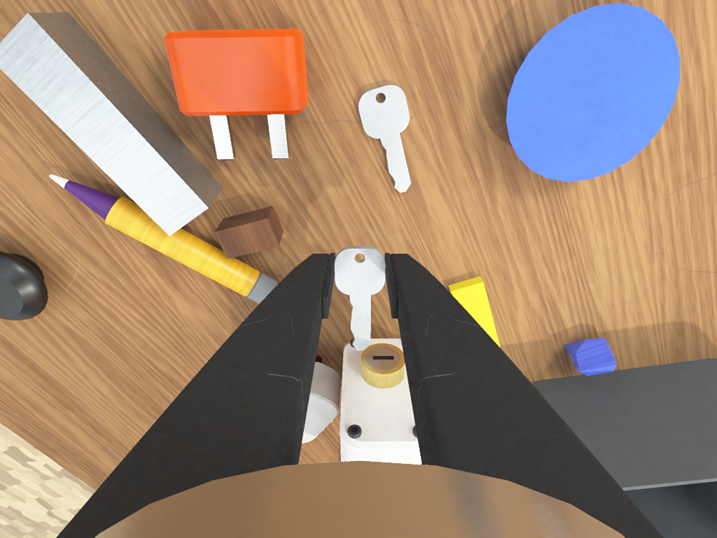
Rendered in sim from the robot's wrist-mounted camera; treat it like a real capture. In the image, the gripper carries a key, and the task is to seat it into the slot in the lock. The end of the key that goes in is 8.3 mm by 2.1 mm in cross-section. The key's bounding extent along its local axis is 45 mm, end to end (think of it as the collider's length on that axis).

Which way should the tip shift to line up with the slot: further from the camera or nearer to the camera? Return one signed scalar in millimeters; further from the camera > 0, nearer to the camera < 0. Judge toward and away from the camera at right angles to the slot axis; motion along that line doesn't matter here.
-2.1
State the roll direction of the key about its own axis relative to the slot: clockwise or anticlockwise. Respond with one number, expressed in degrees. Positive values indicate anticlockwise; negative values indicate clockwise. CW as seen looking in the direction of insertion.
0
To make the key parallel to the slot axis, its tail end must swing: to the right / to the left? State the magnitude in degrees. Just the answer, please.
0°
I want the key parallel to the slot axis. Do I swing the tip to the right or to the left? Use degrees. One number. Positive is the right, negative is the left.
0
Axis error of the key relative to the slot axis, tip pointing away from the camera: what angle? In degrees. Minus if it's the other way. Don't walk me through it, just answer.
-10
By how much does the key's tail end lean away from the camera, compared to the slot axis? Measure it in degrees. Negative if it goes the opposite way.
10
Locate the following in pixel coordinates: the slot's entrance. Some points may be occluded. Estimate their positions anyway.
(383, 357)
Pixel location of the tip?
(360, 349)
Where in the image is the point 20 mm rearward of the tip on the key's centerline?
(360, 306)
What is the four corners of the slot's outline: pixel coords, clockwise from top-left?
(372, 355), (393, 355), (393, 359), (372, 359)
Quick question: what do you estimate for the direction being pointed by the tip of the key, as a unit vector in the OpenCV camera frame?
[0.00, 0.93, 0.37]
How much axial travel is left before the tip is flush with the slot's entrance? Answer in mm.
2.5 mm
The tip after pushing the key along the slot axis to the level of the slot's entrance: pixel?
(360, 353)
